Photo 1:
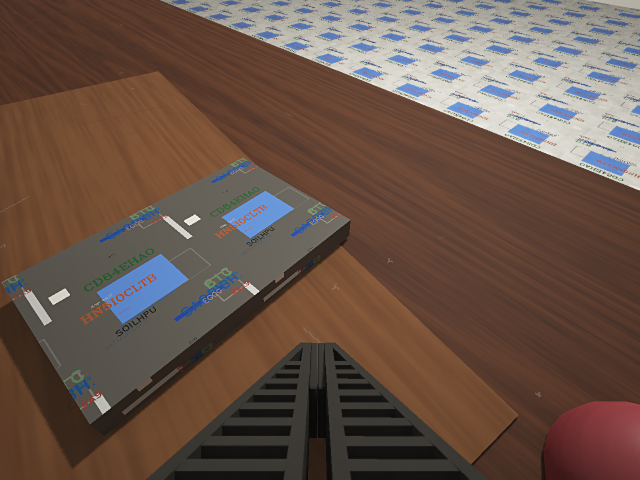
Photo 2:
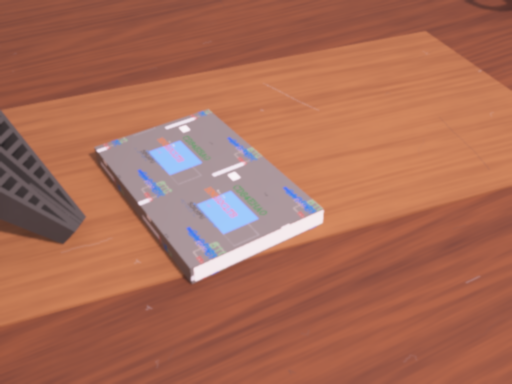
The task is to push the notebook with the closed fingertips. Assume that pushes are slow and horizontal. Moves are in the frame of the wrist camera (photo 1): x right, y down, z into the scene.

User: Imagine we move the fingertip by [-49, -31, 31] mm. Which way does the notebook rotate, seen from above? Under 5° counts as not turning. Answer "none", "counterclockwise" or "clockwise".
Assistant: none
